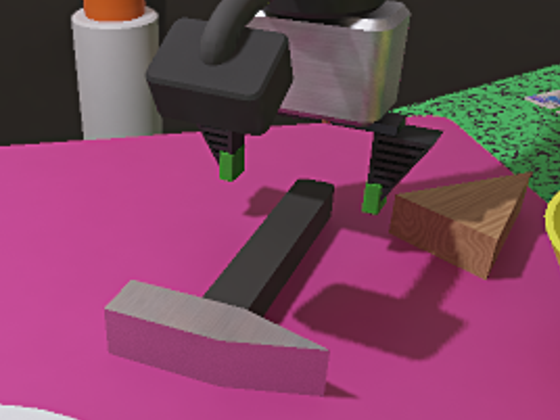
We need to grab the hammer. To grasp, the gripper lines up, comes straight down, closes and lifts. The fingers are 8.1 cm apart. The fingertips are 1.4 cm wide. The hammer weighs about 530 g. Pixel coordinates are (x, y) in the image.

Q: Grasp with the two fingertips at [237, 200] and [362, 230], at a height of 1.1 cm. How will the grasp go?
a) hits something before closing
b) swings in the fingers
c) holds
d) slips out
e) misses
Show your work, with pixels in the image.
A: Way in: clear.
The fingers overlap it by 0.9 cm from their tips.
Width at the pads: 2.5 cm
Once gripped, the pads press on it head-on.
Weight: about 530 g
Center of mass: [205, 329], 13.2 cm horizontally from the middle of where it's gripped
That's more twist than the pads can resist.
Answer: b
